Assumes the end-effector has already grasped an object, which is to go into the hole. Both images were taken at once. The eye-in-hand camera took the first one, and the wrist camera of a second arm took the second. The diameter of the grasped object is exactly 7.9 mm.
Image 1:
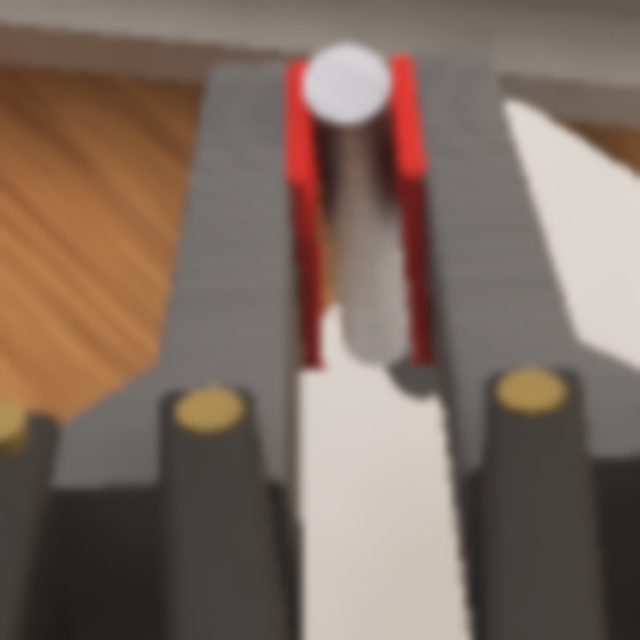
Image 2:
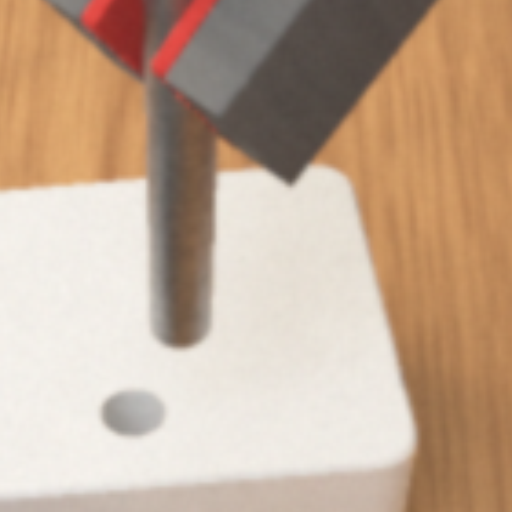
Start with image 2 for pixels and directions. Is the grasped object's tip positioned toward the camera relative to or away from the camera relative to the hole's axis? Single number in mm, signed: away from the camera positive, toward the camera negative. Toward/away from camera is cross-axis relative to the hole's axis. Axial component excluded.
-4
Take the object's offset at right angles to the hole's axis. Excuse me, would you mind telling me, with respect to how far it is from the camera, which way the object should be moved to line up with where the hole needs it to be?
Farther from the camera
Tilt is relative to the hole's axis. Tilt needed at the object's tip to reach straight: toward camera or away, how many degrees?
Toward, 8°
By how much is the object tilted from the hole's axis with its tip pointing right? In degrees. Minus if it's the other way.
0
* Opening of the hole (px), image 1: (421, 363)
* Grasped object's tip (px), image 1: (375, 334)
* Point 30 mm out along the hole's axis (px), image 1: (440, 283)
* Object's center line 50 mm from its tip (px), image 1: (351, 126)
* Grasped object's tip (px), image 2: (180, 324)
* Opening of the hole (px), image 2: (133, 412)
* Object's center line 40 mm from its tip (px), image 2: (182, 70)
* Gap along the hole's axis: 19 mm
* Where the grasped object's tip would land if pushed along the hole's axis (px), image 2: (179, 431)
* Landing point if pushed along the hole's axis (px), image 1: (367, 382)
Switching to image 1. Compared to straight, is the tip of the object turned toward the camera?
Yes
